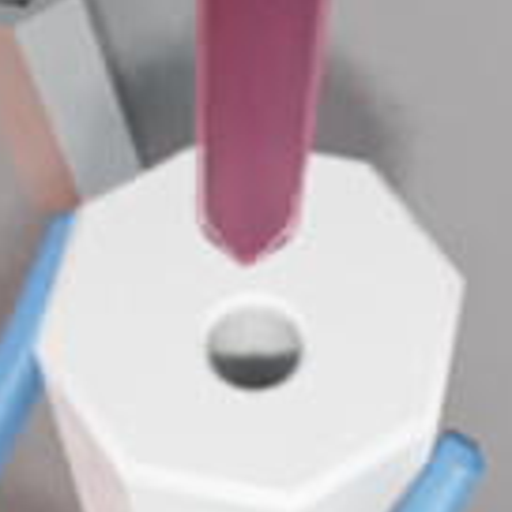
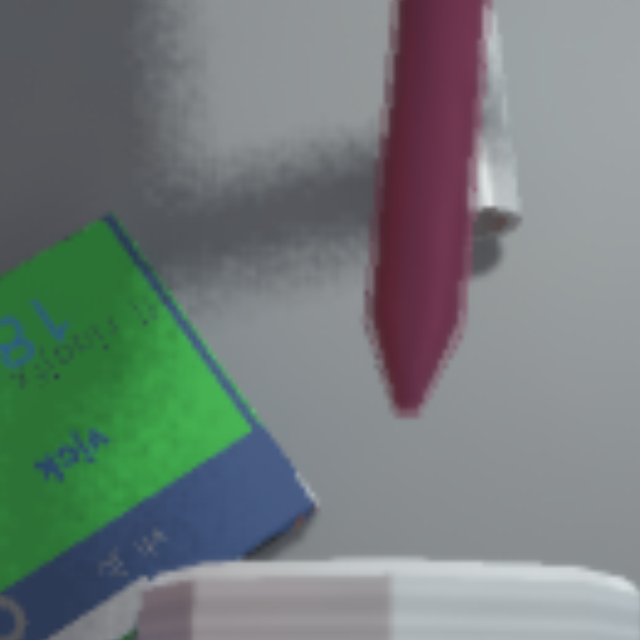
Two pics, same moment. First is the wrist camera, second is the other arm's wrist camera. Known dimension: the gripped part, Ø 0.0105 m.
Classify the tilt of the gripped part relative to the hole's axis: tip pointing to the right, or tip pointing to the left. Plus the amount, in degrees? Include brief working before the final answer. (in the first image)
Tip at (244,256)
30 mm back along its center line: (256,85)
If it were straight, that would be at (239,66)
The difference has a component of 17.1 px to the right
At about 11.78 px/mm, that's 17.1 / 11.78 = 1.5 mm
Its rear end leans asin(1.5 / 30) = 3° that way, so its tip points to the left
=> 3° left
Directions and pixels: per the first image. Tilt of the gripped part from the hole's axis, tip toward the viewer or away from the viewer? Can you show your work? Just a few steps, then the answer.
Tip at (244,256)
30 mm back along its center line: (256,85)
If it were straight, that would be at (239,66)
The difference has a component of 17.9 px toward the viewer
At about 9.81 px/mm, that's 17.9 / 9.81 = 1.8 mm
Its rear end leans asin(1.8 / 30) = 3° that way, so its tip points away from the viewer
=> Away
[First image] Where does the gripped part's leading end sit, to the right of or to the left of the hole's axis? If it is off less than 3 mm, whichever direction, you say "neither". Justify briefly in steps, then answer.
Tip at (244,256), hole at (254,342)
Gap along the axis ≈ 15.8 mm
Pushed straight in, it lands at (247,331)
Its miss has a component of 7.0 px to the left
Scale that way ≈ 8.82 px/mm
Offset = 7.0 / 8.82 = 0.8 mm
=> neither
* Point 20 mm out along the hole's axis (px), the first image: (252,246)
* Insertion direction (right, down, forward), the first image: [-0.03, 0.31, 0.95]
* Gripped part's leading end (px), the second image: (406,417)
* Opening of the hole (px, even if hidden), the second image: (419,574)
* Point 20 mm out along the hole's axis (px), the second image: (420,374)
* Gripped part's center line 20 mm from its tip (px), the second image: (422,224)
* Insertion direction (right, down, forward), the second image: [-0.01, 0.97, -0.23]
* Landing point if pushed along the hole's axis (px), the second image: (404,575)
